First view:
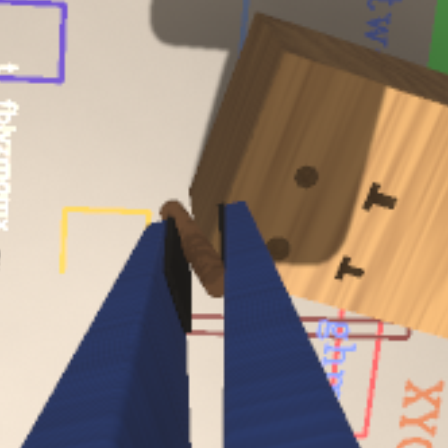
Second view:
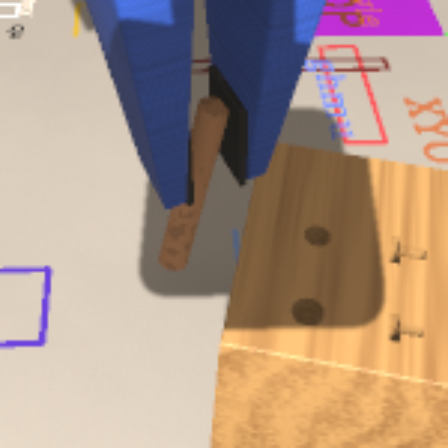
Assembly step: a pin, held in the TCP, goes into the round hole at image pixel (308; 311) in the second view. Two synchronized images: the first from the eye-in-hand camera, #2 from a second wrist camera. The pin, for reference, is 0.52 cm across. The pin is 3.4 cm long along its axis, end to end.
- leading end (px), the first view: (172, 211)
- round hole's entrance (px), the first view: (277, 249)
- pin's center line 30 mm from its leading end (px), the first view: (212, 272)
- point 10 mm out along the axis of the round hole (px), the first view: (285, 274)
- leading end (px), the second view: (173, 260)
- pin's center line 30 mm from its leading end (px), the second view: (209, 125)
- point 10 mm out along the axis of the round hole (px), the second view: (314, 275)
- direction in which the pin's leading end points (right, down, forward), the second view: [-0.23, 0.84, 0.49]
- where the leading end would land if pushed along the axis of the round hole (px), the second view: (172, 272)
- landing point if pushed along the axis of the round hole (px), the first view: (171, 204)
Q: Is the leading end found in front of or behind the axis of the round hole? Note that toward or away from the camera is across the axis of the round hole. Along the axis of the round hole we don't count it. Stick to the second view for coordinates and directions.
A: behind
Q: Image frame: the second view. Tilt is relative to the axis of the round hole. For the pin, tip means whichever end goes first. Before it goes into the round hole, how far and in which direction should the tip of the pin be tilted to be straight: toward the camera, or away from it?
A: 9° away from the camera
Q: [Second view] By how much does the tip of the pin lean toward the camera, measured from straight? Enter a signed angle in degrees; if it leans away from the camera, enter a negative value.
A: 9°
